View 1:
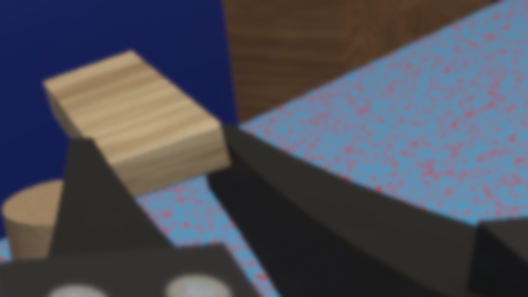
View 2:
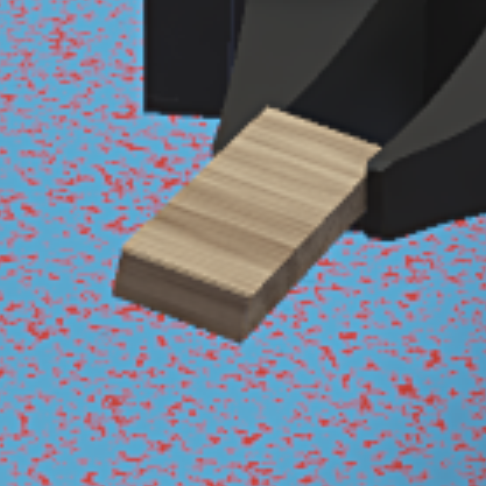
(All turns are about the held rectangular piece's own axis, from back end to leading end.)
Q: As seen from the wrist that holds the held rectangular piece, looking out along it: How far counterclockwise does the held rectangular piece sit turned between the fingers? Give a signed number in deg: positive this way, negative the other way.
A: 15.2
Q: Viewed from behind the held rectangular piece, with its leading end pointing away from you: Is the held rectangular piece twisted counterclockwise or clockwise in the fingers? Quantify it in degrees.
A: 15.2° counterclockwise
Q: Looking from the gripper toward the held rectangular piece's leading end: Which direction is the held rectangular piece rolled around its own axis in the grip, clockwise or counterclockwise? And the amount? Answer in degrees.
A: 15.2° counterclockwise
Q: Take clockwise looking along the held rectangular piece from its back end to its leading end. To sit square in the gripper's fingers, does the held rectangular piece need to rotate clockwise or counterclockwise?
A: clockwise
